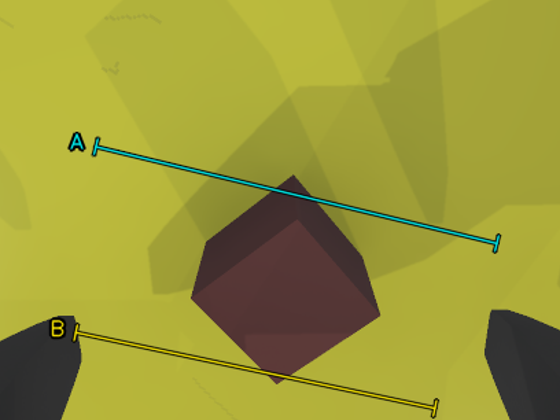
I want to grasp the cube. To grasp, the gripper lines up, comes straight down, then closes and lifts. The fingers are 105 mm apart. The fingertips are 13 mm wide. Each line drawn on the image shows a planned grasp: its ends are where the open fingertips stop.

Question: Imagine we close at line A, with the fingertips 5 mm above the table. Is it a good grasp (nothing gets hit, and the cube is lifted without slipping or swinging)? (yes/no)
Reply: no
